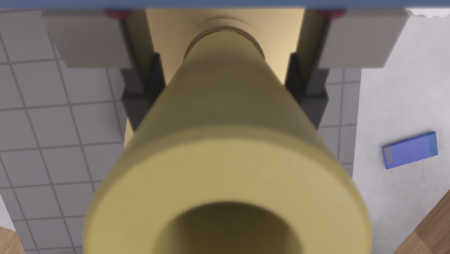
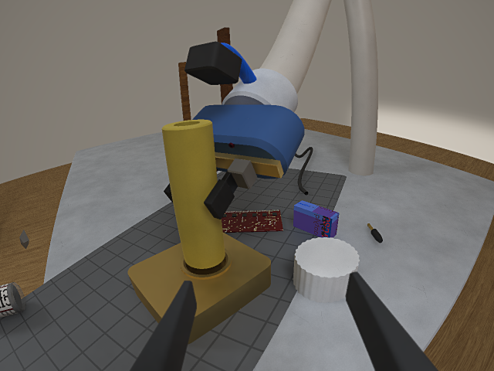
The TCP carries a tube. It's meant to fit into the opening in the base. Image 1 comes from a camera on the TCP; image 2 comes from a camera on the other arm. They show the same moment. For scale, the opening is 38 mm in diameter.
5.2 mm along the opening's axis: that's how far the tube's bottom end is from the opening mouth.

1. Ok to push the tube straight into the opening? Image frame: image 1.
Yes. It's lined up and straight, so guide it straight in.
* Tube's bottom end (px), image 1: [224, 71]
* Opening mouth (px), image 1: [224, 69]
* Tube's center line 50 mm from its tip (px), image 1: [224, 102]
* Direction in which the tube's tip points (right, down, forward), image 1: [-0.01, -0.38, 0.93]
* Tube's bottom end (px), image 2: [204, 255]
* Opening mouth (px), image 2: [205, 259]
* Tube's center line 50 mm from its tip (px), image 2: [197, 206]
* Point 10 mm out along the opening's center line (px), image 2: [204, 251]
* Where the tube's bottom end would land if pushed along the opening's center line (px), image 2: [205, 259]
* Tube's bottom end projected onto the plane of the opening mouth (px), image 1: [224, 69]
